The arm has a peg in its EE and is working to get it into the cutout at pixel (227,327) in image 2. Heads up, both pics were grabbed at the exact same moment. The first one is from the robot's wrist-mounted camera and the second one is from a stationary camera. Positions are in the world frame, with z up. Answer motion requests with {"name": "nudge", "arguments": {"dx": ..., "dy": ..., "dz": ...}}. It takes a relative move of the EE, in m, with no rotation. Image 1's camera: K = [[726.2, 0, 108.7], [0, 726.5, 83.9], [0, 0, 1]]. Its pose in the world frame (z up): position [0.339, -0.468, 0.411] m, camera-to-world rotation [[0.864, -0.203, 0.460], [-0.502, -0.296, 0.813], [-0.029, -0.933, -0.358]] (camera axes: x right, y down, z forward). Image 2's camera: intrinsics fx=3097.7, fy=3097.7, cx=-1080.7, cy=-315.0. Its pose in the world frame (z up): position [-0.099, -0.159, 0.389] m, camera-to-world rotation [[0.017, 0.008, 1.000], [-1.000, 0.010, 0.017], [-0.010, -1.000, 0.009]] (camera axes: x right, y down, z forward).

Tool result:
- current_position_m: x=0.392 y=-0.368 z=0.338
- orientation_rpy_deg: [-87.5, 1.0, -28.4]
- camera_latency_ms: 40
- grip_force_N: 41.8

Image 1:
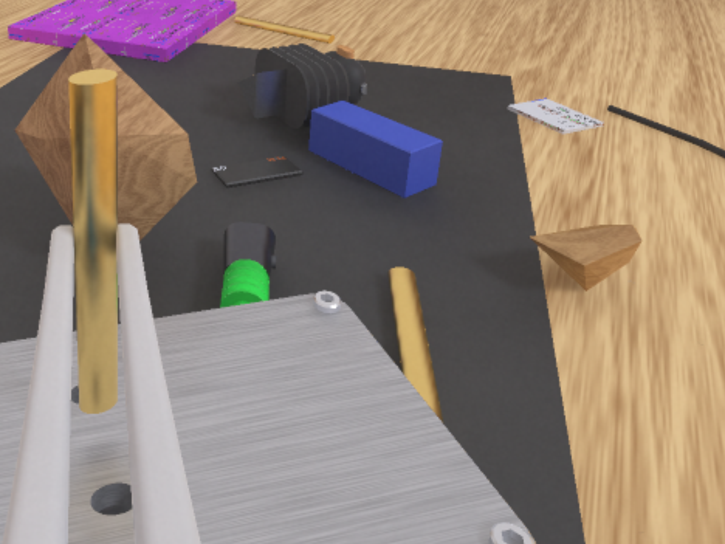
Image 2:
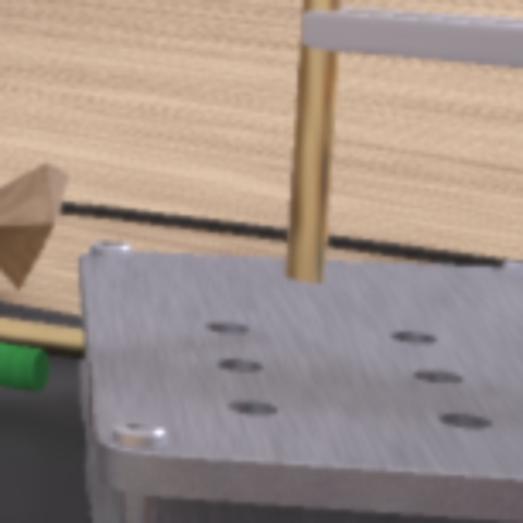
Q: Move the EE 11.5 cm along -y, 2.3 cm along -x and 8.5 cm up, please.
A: {"name": "nudge", "arguments": {"dx": -0.023, "dy": -0.115, "dz": 0.085}}
